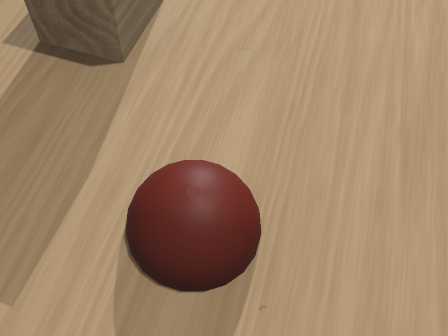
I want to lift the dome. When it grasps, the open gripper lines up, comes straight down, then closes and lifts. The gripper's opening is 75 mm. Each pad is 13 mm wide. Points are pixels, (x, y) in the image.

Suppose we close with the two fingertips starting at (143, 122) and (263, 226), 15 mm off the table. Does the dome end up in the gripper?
No.
